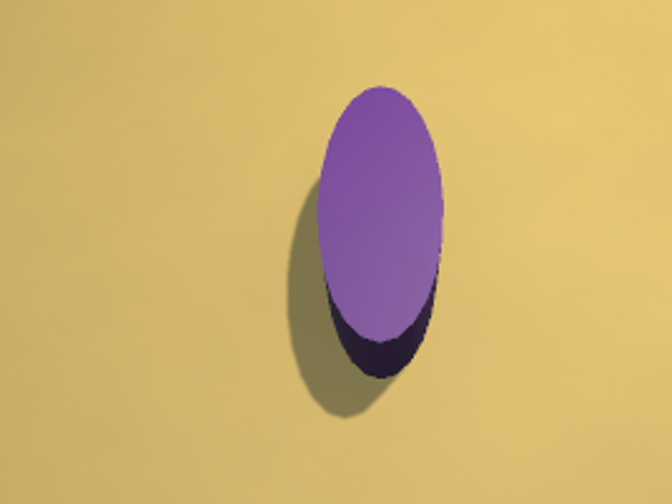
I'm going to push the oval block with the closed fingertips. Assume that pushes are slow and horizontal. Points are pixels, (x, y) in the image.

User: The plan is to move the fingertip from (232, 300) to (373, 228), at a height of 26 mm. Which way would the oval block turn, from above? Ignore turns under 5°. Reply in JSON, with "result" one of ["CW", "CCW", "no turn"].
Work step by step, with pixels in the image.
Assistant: In the image, it goes mostly right.
The center of mass is at (381, 230). Projected to the push's height, it's at (380, 224).
The push's line passes through the center of mass.
Pushing right, through the center of mass, slides it with almost no turn.
Answer: {"result": "no turn"}
